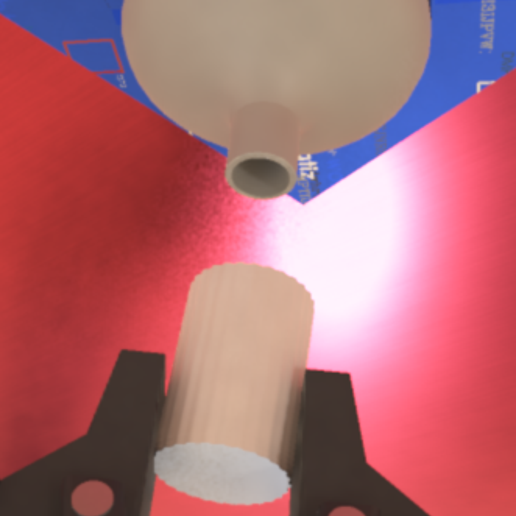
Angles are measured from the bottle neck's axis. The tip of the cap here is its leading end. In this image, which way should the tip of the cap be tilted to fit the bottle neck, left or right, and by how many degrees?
Left, 4 degrees
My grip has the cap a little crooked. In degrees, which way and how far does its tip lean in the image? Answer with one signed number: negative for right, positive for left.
-4°
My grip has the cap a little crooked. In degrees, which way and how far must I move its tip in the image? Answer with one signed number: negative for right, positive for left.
4°
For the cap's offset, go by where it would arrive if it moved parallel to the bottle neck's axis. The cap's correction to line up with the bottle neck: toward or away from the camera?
Toward
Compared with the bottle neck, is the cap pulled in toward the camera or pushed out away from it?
Pushed out
